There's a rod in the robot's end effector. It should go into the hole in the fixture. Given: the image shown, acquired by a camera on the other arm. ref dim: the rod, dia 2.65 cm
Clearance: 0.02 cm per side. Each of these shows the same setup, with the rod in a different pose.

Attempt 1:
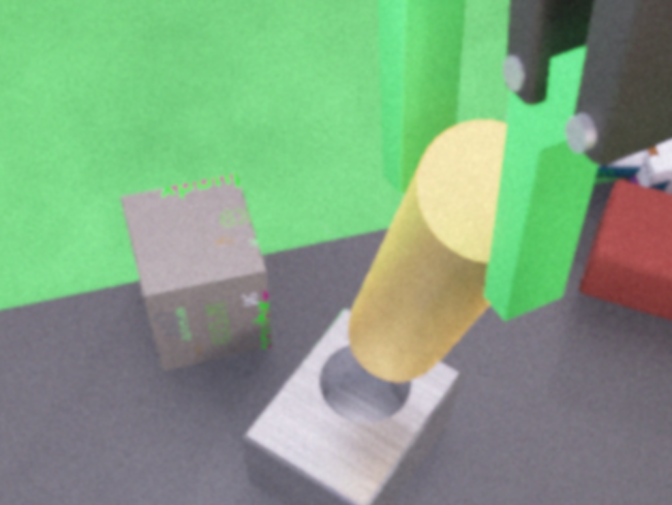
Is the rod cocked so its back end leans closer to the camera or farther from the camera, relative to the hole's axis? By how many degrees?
15° closer
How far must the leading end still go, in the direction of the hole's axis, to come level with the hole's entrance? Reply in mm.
29.5 mm

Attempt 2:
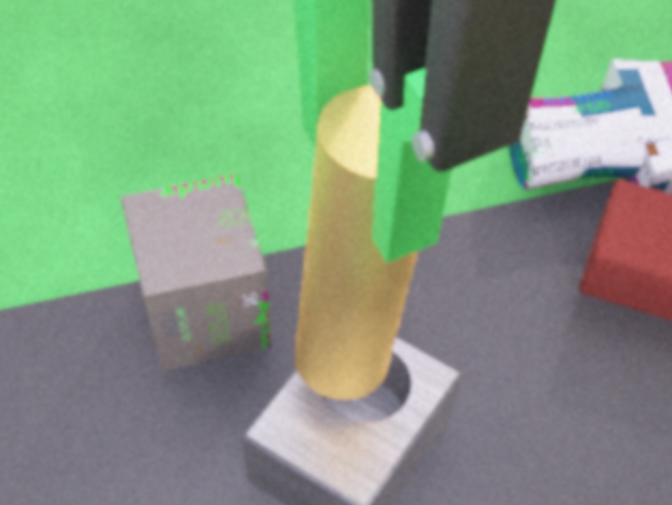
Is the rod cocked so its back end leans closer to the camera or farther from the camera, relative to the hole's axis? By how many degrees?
4° farther
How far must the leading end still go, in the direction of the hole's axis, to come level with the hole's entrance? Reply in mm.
8.6 mm

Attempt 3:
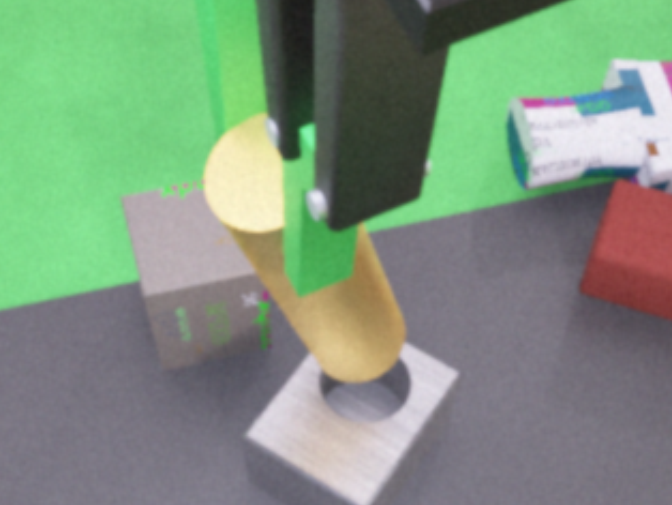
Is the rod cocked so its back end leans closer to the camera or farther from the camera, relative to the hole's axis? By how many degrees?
10° closer
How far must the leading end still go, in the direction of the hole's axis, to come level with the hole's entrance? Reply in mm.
15.0 mm

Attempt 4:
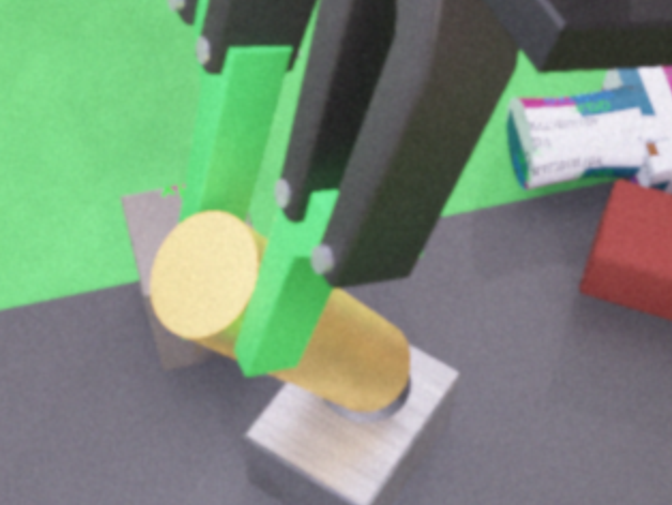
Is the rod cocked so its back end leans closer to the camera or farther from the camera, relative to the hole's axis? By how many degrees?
20° closer
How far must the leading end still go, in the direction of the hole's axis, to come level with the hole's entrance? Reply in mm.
8.5 mm

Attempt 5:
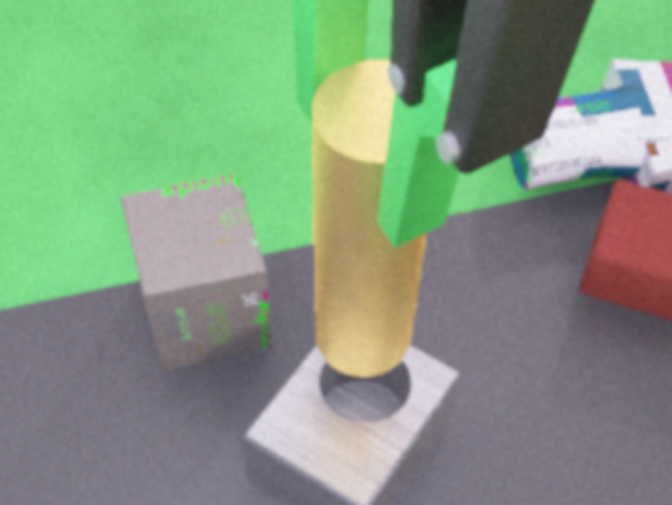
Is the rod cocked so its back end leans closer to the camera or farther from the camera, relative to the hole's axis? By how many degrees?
1° closer
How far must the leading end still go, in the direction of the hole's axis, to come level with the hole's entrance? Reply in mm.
15.1 mm

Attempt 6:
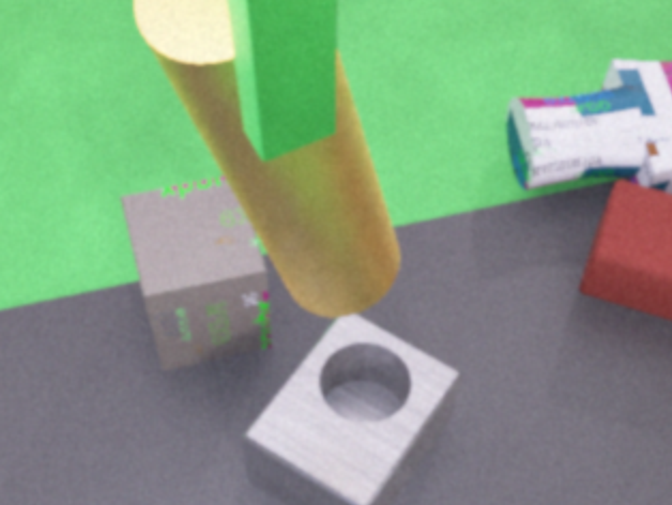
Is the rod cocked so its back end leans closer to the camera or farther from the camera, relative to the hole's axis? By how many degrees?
9° closer
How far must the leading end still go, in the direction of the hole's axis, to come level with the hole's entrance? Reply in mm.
64.7 mm

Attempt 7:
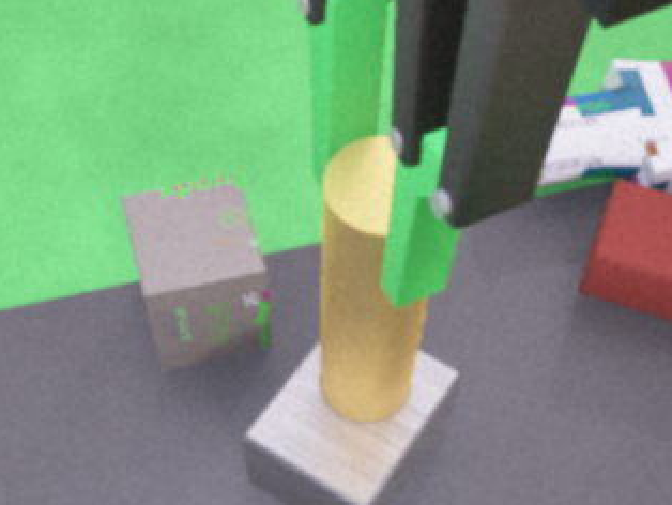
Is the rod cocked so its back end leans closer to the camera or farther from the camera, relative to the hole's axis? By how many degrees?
0°
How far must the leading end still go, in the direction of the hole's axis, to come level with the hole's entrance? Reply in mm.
0.2 mm
